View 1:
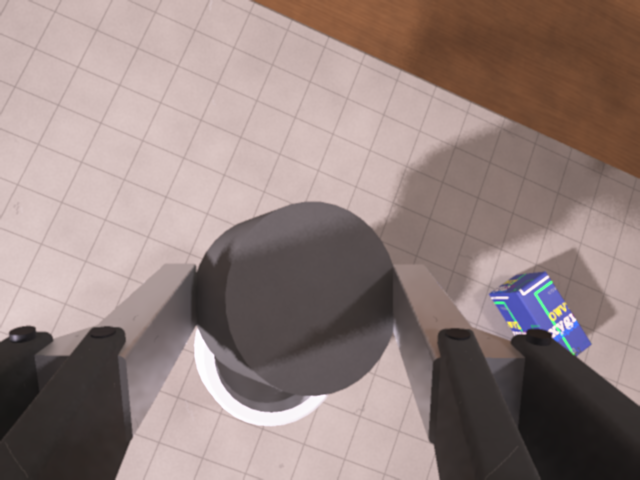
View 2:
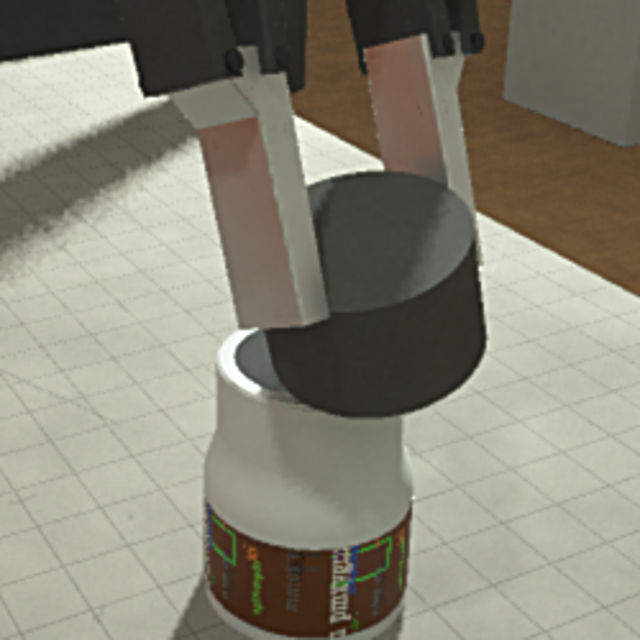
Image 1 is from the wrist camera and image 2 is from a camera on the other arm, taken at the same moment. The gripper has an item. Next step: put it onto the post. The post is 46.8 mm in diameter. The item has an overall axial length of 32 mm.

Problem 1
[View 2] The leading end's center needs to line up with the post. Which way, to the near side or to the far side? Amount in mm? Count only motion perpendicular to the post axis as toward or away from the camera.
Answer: 8.7 mm to the far side
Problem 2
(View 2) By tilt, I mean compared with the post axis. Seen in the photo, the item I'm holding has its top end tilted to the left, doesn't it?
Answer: Yes
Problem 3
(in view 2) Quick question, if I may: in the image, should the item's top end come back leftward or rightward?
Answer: It should come back 11° rightward.
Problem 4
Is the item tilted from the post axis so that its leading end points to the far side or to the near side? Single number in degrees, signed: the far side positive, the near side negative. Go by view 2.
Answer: 14
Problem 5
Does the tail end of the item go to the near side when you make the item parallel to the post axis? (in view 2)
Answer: No
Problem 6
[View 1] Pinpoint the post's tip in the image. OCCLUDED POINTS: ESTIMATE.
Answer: [273, 352]
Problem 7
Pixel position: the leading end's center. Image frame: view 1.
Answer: [272, 296]
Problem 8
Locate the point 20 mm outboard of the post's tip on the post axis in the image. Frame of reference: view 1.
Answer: [279, 357]
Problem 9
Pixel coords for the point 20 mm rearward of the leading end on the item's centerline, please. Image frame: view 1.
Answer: [299, 296]
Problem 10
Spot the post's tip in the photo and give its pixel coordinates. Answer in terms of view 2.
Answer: [310, 357]
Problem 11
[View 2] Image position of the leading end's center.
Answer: [377, 342]
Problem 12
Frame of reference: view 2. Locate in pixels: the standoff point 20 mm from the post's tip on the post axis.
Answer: [312, 285]
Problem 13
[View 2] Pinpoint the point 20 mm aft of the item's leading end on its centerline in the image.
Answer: [364, 277]
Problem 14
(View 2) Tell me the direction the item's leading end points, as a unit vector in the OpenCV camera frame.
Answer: [0.25, 0.79, 0.57]
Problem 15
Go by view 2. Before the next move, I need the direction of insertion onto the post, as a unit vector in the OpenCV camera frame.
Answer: [0.03, 0.91, 0.40]
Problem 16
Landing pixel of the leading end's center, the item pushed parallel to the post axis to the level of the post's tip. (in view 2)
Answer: [375, 379]
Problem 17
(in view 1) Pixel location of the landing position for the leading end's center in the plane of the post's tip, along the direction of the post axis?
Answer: [269, 297]
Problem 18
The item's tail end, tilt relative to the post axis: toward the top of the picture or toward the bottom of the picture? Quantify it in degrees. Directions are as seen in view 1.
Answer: 1 degree down
